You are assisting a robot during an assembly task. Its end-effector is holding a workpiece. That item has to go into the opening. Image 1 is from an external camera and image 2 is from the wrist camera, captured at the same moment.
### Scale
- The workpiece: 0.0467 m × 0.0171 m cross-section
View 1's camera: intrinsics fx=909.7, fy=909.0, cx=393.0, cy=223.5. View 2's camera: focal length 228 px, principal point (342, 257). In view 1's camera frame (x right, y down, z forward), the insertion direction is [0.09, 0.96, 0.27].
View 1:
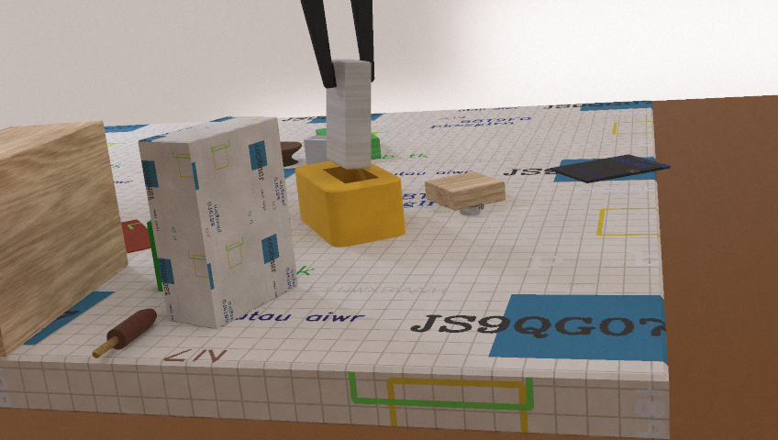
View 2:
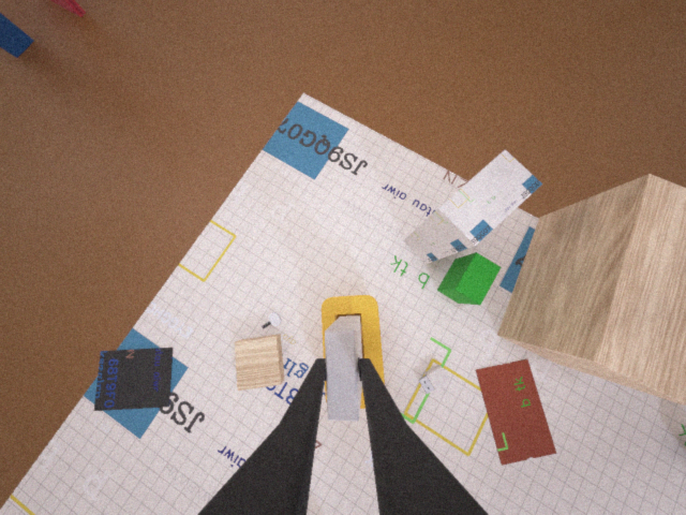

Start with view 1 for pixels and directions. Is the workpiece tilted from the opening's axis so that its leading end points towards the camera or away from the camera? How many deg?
towards, 3°
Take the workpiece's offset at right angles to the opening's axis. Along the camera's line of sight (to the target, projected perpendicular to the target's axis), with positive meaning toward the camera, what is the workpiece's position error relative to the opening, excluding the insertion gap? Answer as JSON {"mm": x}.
{"mm": 2.3}
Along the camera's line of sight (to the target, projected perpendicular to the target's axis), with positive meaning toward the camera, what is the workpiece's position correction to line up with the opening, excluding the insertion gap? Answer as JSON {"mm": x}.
{"mm": -2.3}
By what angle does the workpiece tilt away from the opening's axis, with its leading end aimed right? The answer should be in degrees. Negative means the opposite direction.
-6
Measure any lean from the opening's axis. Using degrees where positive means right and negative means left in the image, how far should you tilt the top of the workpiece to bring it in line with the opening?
-6°
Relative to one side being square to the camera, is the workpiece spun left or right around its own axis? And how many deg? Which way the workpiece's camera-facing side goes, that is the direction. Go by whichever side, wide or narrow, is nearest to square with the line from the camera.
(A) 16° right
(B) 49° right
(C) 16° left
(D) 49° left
A
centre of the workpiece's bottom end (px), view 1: (348, 164)
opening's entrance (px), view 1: (349, 173)
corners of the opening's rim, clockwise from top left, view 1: (322, 169), (354, 164), (379, 177), (345, 183)
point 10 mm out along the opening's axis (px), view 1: (348, 159)
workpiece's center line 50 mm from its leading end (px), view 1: (347, 88)
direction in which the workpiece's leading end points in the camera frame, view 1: [-0.01, 0.98, 0.21]
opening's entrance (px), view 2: (350, 345)
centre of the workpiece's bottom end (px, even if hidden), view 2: (351, 344)
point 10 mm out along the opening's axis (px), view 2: (350, 347)
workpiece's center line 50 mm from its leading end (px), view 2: (344, 364)
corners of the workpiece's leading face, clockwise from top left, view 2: (341, 317), (359, 316), (361, 372), (343, 372)
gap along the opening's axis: 7.1 mm
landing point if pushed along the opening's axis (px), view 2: (351, 342)
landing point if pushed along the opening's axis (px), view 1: (349, 174)
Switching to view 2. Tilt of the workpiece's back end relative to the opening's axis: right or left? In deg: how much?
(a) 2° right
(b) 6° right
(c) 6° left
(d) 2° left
c
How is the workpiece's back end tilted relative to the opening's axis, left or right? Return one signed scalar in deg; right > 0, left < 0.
-6
